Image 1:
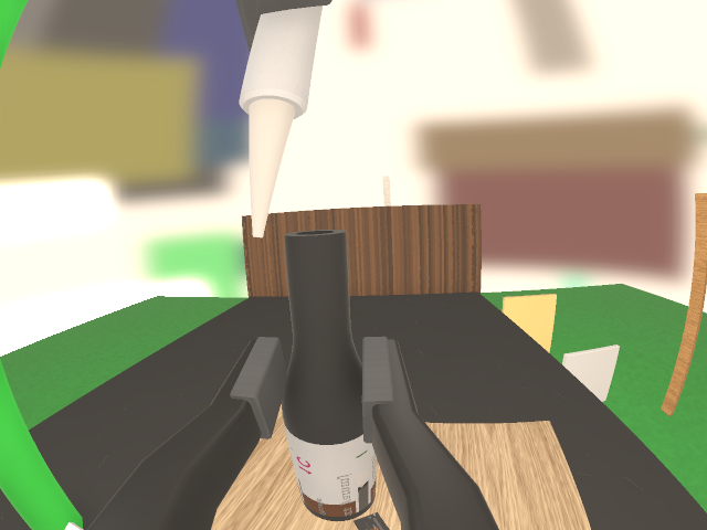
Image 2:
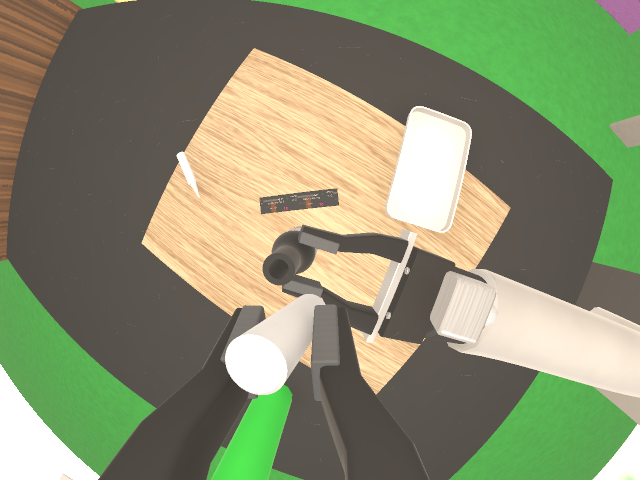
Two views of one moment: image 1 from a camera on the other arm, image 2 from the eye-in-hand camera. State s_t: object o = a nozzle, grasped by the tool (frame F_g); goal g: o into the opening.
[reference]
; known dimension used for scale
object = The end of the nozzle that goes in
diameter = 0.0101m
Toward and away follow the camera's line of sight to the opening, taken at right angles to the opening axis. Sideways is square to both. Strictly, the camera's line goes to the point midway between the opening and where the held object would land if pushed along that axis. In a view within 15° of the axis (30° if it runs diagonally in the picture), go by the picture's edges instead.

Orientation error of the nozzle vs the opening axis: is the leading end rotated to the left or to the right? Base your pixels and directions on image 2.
Right
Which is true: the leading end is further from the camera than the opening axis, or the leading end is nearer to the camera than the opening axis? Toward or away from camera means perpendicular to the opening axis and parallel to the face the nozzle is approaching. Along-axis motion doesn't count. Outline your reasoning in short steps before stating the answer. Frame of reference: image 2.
Image 2: leading end at [320, 299], opening at [278, 269]
Image 1: leading end at [257, 237], opening at [315, 232]
Let g be the gap along the axis, d the offset away from image 2's camera, and s the offset to the right in image 2
s ≈ 26.4 mm
In image 2 it looks -2.5 mm out along the axis: 0.28 g + 0.91 d - 0.31 s = -2.5
In image 1 it looks -0.2 mm out along the axis: 1.0 g + 0.02 d - 0.08 s = -0.2
Solving: g = 1.8 mm, d = 5.7 mm
Final answer: Further
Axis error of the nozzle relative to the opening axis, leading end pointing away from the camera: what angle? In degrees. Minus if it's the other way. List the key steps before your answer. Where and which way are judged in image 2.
If it were straight, the nozzle would be seen about 19° from end-on
It's seen about 14° from end-on
Its back end leans 19 - 14 = 5° nearer to the camera, so its leading end points further from the camera
Final answer: 5
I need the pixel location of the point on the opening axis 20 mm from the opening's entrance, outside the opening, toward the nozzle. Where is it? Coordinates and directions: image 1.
[311, 160]
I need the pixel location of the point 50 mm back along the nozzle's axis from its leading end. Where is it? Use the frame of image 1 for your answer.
[287, 32]
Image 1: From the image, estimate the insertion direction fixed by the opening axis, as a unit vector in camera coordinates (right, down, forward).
[0.04, 0.98, 0.20]
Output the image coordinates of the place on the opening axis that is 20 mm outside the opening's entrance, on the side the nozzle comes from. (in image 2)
[270, 278]
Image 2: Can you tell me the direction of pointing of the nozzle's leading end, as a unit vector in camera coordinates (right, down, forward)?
[0.17, 0.04, 0.99]
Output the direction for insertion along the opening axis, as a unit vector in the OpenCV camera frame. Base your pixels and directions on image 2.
[0.04, -0.11, 0.99]
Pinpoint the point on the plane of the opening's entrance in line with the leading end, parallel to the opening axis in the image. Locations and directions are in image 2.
[321, 298]
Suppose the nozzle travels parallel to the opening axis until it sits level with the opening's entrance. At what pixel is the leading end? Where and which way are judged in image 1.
[258, 246]
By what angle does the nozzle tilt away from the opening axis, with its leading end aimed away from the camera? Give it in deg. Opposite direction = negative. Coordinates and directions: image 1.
-8
